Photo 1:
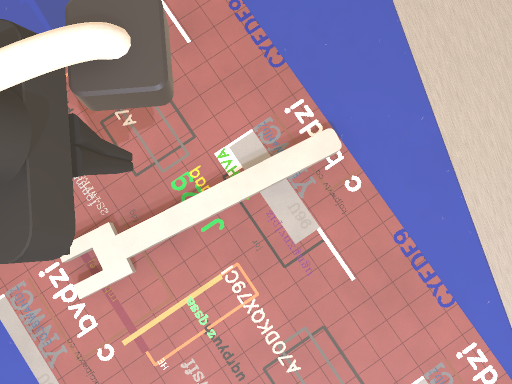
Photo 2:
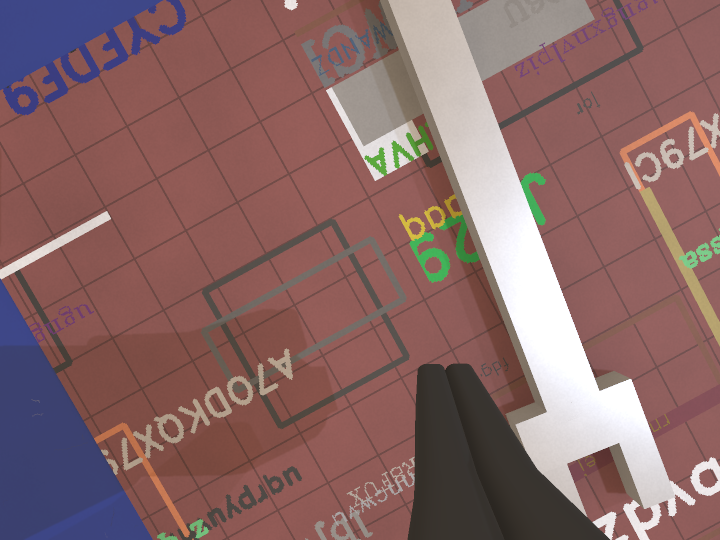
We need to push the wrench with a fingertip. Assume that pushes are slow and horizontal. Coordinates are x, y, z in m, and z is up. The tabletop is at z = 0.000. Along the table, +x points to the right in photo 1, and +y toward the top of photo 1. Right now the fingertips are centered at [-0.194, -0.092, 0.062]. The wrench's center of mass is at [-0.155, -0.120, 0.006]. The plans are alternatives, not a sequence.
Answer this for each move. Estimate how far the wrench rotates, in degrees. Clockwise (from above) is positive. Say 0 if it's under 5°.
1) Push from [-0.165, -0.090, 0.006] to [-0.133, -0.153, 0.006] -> 18
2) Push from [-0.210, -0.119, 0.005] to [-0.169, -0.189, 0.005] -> -32
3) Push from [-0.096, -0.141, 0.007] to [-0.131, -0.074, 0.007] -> -25
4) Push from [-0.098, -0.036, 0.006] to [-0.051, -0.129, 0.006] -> 28
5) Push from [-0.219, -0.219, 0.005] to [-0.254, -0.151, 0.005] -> 17
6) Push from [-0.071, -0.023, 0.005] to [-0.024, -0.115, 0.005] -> 24
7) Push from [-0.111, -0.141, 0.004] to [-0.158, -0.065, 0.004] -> -36
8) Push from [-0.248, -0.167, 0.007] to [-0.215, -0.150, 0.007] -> 0
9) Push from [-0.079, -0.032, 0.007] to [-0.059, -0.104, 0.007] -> 17
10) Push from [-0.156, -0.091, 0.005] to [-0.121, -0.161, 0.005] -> 28
